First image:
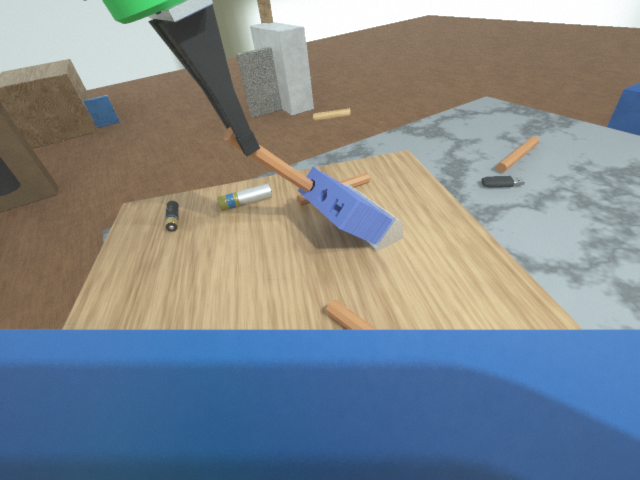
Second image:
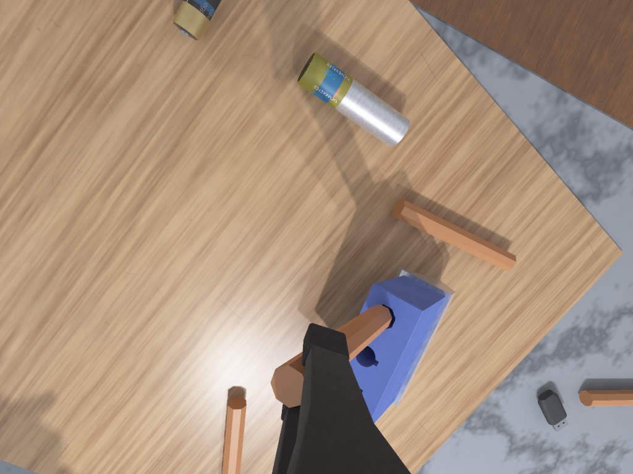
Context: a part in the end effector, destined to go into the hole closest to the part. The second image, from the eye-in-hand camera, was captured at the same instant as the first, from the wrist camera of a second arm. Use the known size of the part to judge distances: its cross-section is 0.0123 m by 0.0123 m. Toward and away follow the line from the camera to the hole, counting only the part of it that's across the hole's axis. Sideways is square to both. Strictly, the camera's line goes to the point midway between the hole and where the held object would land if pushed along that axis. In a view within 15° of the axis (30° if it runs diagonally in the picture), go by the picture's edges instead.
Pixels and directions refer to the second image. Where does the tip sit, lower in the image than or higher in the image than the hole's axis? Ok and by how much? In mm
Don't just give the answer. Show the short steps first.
Tip at (379, 316), hole at (383, 317)
Gap along the axis ≈ 2.1 mm
Pushed straight in, it lands at (381, 315)
Its miss has a component of 2.0 px up in the image
Scale that way ≈ 1.93 px/mm
Offset = 2.0 / 1.93 = 1.0 mm
Final answer: Higher, 1.0 mm
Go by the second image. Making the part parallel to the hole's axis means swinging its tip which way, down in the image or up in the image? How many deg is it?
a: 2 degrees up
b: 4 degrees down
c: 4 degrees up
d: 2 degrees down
b
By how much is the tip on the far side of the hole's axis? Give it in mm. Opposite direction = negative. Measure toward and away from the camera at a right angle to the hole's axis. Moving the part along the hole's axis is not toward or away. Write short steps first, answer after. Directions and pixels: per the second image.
The second image: tip at (379, 316), hole at (383, 317)
The first image: tip at (308, 185), hole at (310, 185)
Let g be the gap along the axis, d the offset away from the second image's camera, and s the offset downward in the second image
s ≈ -1.0 mm
In the second image it looks 1.4 mm out along the axis: 0.39 g + 0.92 d + 0.01 s = 1.4
In the first image it looks 1.8 mm out along the axis: 0.79 g - 0.45 d - 0.41 s = 1.8
Solving: g = 2.1 mm, d = 0.6 mm
Final answer: +0.6
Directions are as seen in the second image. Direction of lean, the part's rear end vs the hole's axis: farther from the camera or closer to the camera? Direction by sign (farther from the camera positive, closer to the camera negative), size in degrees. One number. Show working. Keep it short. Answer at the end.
If it were straight, the part would be seen about 23° from end-on
It's seen about 21° from end-on
Its rear end leans 23 - 21 = 2° closer to the camera, so its tip points farther from the camera
Final answer: -2
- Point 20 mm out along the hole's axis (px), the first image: (295, 177)
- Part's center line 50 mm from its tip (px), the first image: (271, 161)
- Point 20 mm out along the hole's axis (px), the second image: (368, 324)
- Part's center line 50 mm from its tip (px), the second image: (344, 343)
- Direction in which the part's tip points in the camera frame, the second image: [0.44, -0.04, 0.90]
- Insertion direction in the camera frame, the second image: [0.50, 0.00, 0.86]
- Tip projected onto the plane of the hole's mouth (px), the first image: (309, 186)
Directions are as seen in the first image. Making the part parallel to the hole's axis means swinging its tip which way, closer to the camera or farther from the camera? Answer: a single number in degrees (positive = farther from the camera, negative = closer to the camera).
-1
